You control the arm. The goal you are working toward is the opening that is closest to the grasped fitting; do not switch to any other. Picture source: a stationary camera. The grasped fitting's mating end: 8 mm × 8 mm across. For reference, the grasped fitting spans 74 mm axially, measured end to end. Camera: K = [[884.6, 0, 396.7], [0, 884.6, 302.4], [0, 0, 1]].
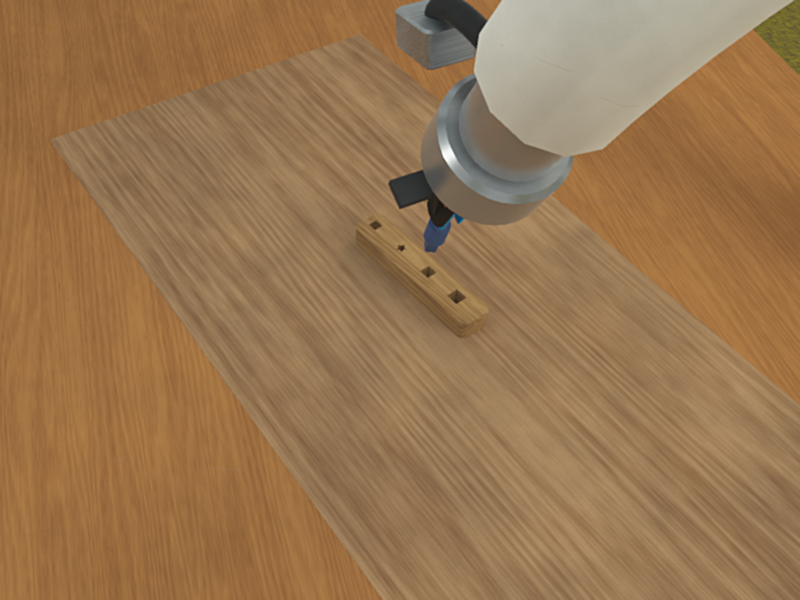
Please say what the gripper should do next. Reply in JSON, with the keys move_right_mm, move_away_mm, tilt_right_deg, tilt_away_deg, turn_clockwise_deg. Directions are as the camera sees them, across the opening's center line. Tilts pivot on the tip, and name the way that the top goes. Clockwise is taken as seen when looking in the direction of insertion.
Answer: {"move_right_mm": 1.2, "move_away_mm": -1.2, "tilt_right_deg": -10, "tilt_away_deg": 8, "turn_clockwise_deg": -36}
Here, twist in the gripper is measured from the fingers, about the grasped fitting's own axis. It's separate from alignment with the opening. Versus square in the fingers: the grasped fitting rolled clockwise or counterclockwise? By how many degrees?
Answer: Can't tell exactly from this view: somewhere between 46.0° clockwise and 17.0° clockwise. A closer look or another angle would help.
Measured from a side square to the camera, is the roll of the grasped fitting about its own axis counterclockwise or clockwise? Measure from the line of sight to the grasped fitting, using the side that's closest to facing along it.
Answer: Counterclockwise
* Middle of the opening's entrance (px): [428, 271]
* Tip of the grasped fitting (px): [429, 247]
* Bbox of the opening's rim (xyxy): [419, 265, 436, 277]
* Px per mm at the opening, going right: 1.4
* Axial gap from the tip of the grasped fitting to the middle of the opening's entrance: 2.3 cm
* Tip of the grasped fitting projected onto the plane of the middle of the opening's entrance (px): [426, 270]
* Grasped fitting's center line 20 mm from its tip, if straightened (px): [432, 226]
